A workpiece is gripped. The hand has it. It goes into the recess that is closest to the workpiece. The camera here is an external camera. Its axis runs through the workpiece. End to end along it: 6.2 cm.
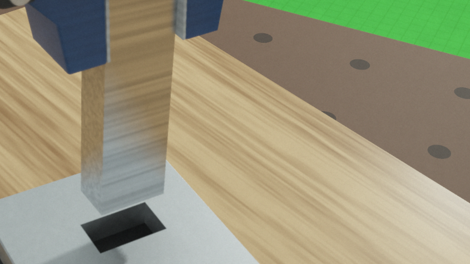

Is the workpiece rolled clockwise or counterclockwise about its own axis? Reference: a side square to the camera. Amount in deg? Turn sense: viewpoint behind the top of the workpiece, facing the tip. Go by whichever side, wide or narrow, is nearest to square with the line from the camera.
31° counterclockwise
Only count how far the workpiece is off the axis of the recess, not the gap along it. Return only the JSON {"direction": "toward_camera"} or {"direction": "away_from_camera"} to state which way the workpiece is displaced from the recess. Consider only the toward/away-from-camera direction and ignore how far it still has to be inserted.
{"direction": "away_from_camera"}
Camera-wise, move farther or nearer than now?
Nearer
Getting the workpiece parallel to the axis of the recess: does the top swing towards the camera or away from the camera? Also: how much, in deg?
1° towards
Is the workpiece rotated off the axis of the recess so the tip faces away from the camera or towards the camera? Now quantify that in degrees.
1° towards
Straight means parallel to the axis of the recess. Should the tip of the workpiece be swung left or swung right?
It should be swung right.
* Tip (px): [122, 194]
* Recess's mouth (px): [123, 226]
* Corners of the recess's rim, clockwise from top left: [80, 224], [144, 201], [166, 228], [100, 253]
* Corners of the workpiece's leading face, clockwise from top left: [85, 194], [140, 175], [159, 195], [102, 215]
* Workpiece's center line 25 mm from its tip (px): [125, 115]
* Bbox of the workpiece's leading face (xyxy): [85, 175, 159, 215]
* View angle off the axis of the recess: 47°
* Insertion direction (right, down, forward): [-0.04, 0.82, 0.57]
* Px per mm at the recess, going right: 3.8
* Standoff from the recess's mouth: 8.2 mm
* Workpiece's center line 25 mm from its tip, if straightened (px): [121, 116]
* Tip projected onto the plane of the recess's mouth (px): [122, 218]
